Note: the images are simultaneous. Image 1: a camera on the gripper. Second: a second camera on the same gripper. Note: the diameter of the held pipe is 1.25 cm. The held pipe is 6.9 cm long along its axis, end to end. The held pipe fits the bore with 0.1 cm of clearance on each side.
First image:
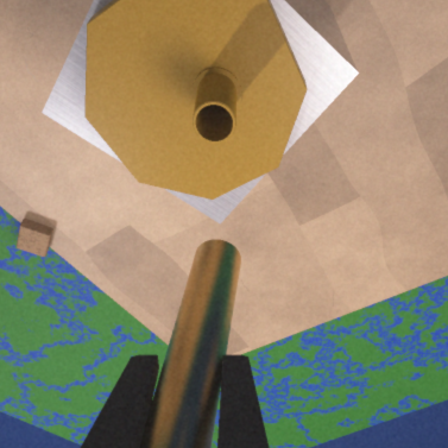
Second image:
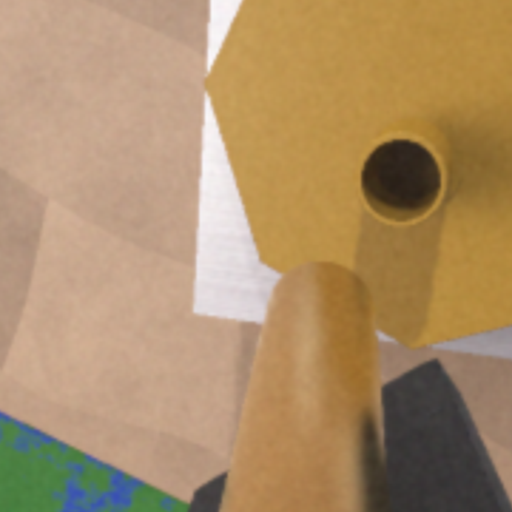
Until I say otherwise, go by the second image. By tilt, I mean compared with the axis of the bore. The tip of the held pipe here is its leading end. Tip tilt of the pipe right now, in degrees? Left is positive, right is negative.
+7°
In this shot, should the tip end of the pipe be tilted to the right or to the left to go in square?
It should be tilted to the right.
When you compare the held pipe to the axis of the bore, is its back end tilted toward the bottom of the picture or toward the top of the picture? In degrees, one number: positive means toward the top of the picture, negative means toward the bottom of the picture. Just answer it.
-1
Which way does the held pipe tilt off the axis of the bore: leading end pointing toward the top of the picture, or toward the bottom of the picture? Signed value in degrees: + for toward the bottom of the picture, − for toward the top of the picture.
-1
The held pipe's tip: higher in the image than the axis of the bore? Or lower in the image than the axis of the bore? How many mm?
3.8 mm lower
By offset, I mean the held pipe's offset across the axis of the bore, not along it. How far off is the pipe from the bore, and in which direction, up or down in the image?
3.8 mm down
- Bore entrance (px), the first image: [214, 123]
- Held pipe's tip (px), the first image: [218, 259]
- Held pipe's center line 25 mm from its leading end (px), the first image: [203, 323]
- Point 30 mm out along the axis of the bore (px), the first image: [210, 164]
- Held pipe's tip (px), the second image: [320, 314]
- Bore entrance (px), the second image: [400, 181]
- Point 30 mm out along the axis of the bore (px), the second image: [385, 208]
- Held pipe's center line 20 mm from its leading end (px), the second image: [317, 371]
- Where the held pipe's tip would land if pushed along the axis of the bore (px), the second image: [385, 202]
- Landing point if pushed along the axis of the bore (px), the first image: [225, 119]
